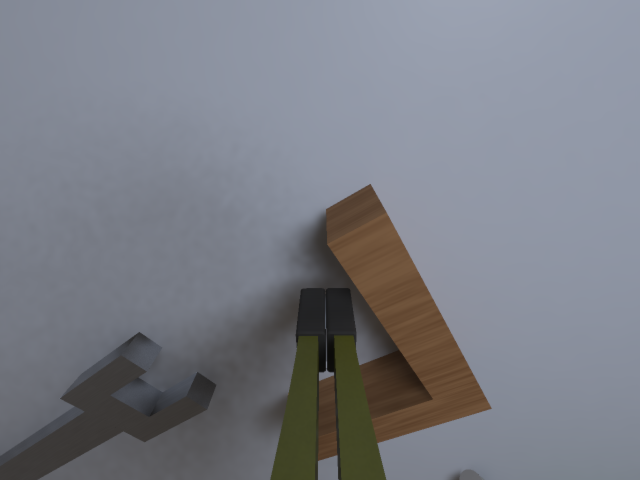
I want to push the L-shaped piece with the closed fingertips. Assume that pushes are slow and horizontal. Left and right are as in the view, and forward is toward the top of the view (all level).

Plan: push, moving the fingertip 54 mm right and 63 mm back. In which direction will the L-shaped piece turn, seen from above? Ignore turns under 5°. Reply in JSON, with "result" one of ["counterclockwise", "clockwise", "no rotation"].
{"result": "no rotation"}

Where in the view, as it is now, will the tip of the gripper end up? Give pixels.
[432, 404]

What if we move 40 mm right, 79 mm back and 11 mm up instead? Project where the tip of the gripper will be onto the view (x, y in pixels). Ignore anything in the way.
[406, 446]

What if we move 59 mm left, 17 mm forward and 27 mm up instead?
[111, 323]
